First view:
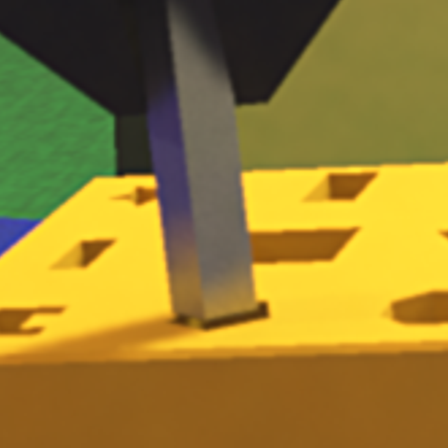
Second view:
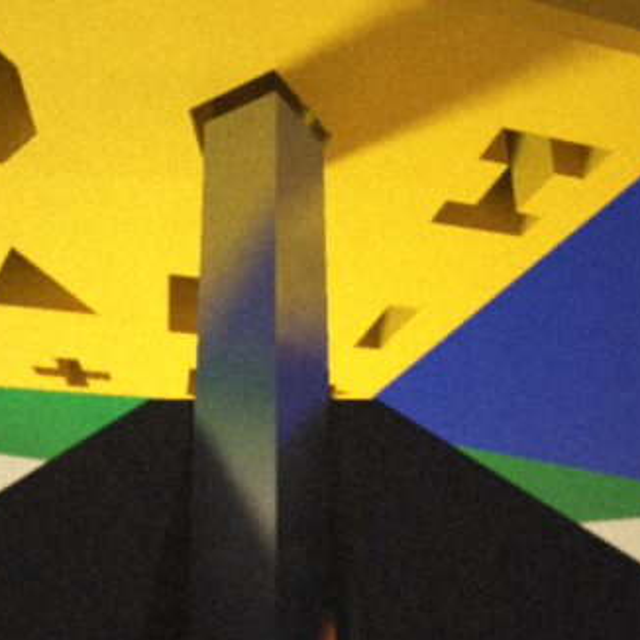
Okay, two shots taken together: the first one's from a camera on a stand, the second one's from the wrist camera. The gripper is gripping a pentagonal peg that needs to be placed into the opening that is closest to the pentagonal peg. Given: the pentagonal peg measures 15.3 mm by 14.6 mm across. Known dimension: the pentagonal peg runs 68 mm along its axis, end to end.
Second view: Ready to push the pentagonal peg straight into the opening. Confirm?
Yes. It's lined up and straight, so slide it straight in.
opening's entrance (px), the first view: [222, 314]
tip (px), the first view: [218, 309]
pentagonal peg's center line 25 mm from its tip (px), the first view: [202, 169]
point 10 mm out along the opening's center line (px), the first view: [216, 258]
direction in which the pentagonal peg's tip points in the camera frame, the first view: [0.08, 0.96, 0.26]
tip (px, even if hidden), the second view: [261, 147]
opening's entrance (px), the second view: [257, 144]
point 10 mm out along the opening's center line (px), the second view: [257, 208]
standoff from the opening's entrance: 1.1 mm
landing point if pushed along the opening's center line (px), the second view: [261, 140]
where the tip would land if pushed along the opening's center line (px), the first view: [219, 315]
